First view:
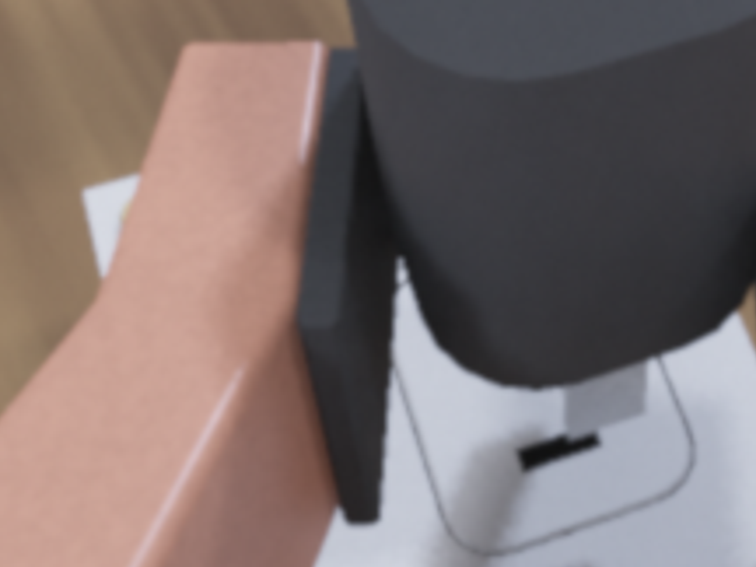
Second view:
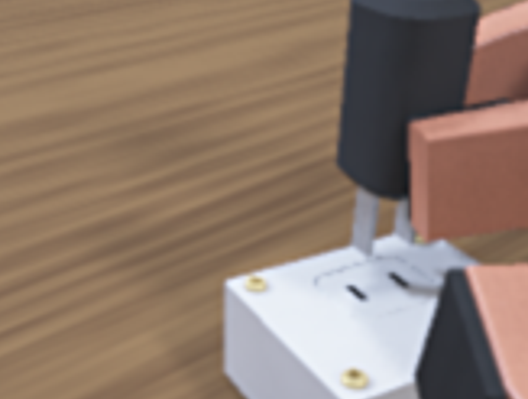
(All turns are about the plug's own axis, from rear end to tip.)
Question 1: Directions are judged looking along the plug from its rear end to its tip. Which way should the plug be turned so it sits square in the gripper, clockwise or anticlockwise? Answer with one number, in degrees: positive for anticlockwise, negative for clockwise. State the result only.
-19

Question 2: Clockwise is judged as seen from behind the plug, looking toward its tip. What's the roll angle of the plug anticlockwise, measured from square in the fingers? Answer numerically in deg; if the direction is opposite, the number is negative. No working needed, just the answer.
19

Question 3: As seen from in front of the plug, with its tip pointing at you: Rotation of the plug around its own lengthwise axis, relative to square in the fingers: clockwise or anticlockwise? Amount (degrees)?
Clockwise, 19°

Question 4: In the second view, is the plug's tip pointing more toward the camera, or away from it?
Away

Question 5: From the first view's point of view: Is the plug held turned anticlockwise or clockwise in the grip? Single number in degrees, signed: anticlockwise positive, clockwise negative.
19
